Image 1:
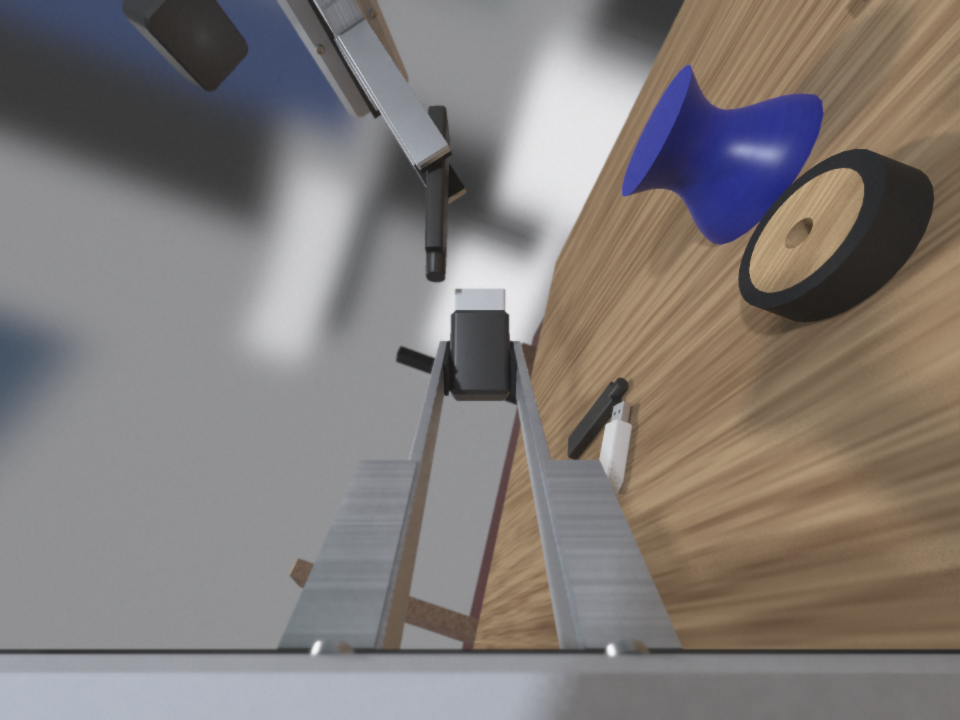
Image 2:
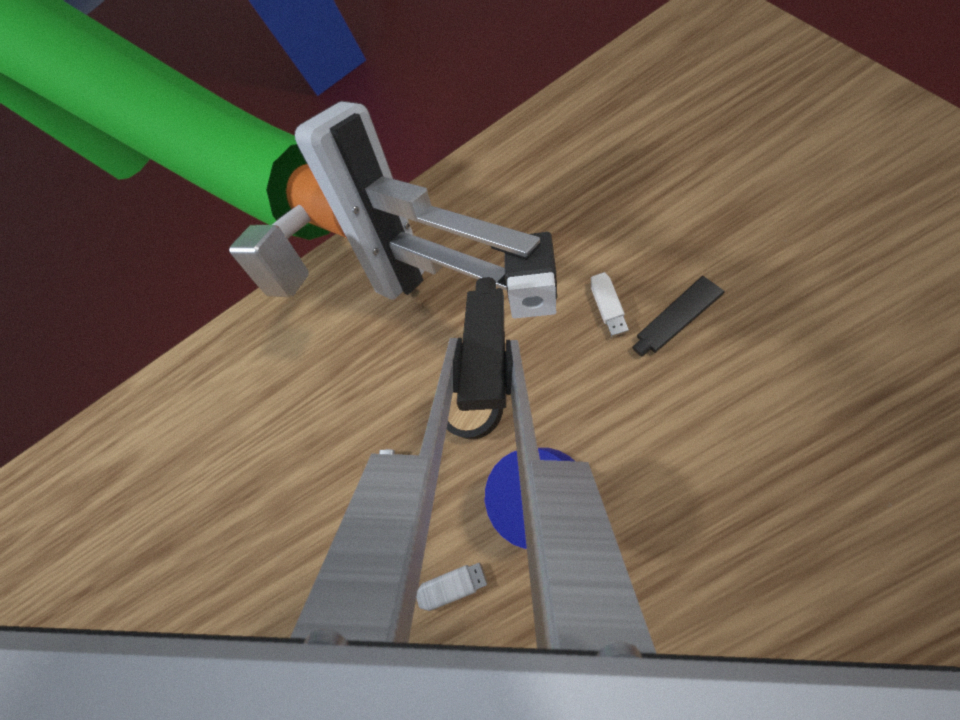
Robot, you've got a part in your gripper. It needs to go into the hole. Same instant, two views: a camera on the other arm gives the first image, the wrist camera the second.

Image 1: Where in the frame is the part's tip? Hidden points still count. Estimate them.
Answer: (435, 277)

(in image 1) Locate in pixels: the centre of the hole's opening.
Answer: (480, 298)

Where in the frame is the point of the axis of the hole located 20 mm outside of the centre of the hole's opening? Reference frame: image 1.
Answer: (480, 257)

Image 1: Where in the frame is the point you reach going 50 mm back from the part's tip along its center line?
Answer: (438, 165)

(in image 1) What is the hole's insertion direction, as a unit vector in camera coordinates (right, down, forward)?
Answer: [0.00, 0.98, -0.21]

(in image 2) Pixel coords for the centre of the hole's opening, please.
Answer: (532, 302)

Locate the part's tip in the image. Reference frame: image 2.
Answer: (485, 282)

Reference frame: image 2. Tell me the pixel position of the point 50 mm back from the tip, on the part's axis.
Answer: (483, 363)

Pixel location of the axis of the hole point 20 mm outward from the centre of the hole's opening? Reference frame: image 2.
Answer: (534, 331)

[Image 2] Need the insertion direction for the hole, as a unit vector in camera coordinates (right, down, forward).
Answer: [0.03, -0.80, 0.60]

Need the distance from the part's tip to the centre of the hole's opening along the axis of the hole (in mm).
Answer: 0 mm

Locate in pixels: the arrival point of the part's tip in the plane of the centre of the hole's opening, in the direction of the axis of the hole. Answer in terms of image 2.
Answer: (486, 282)

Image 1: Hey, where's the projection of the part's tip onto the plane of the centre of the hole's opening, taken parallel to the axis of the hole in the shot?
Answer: (435, 278)

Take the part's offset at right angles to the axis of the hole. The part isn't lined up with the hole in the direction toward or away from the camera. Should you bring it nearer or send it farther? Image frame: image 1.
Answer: Farther

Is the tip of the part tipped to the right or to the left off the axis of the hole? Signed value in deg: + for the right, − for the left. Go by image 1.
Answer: 0

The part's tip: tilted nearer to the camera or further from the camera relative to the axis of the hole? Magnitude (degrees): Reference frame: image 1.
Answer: 0°

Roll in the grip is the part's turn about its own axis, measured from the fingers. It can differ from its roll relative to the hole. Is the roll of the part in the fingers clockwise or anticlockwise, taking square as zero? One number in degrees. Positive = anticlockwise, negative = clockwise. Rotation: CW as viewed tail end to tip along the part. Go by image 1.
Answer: 10

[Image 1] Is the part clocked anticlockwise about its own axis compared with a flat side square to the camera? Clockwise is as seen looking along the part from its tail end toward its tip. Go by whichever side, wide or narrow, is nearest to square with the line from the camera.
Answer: no

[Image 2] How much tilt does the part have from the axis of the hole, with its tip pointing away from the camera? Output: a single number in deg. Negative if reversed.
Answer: 0
